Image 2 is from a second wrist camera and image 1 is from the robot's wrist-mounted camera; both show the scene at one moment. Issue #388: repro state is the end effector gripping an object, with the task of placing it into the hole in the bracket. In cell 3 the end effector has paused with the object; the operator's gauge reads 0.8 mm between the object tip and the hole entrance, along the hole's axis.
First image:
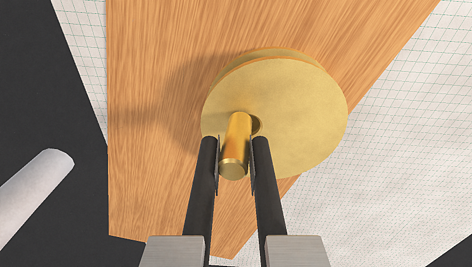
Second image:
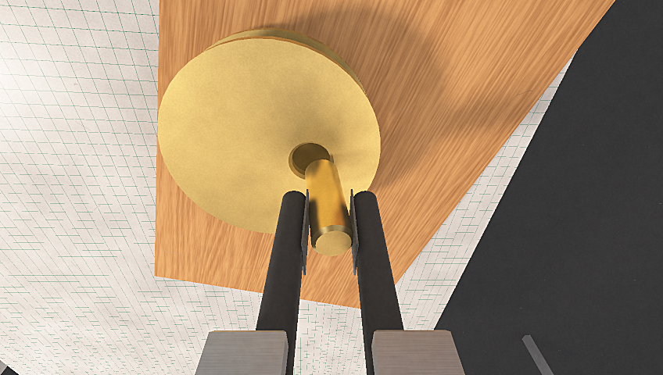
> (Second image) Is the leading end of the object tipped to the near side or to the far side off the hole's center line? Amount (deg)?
0°
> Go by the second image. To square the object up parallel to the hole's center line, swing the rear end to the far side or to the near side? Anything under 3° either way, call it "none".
none
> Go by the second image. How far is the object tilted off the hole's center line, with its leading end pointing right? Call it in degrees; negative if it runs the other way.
-4
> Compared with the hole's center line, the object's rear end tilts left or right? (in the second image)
Right
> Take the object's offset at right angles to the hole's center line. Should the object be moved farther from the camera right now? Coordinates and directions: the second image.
No
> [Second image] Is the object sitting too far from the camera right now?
Yes
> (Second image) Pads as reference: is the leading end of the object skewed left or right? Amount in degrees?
7° left
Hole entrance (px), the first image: [247, 127]
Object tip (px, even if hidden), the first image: [240, 120]
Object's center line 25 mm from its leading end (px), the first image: [237, 137]
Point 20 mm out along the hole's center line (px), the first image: [247, 140]
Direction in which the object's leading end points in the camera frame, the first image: [0.11, -0.59, 0.80]
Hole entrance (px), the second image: [311, 161]
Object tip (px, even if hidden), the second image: [321, 172]
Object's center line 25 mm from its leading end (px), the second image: [325, 195]
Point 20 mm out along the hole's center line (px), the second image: [311, 179]
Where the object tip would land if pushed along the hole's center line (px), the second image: [321, 171]
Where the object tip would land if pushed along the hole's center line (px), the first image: [240, 120]
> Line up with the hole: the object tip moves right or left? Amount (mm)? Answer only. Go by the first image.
6.1 mm right
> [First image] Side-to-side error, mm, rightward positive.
-6.1 mm
